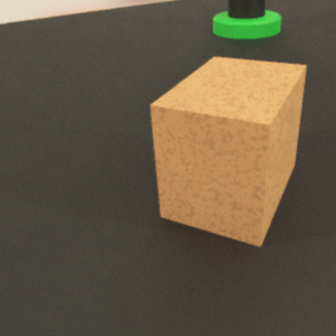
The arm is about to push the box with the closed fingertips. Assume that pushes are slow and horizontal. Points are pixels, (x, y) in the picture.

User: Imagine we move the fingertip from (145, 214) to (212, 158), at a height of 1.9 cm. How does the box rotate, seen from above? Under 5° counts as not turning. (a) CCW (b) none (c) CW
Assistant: c
